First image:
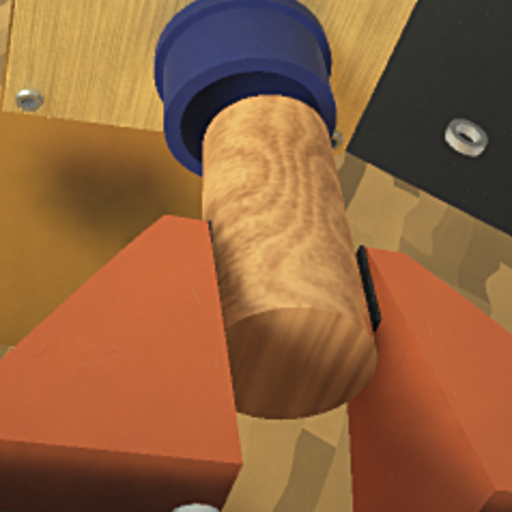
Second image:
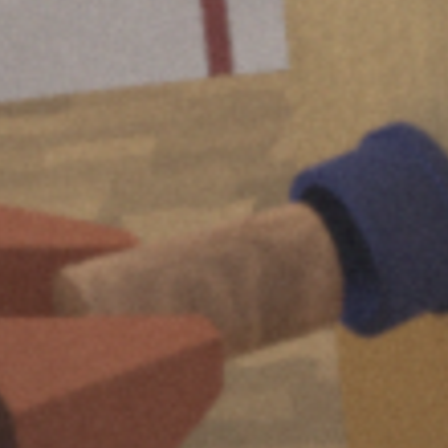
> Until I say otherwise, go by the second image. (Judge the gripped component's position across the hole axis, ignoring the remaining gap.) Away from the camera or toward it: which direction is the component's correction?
Away from the camera.

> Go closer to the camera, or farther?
Farther.

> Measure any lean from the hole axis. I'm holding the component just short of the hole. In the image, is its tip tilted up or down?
Down

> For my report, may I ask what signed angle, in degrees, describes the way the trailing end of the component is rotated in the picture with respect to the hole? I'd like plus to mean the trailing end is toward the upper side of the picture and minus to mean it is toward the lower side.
+7°

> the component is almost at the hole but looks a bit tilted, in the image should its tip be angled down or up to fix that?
its tip should be angled up.
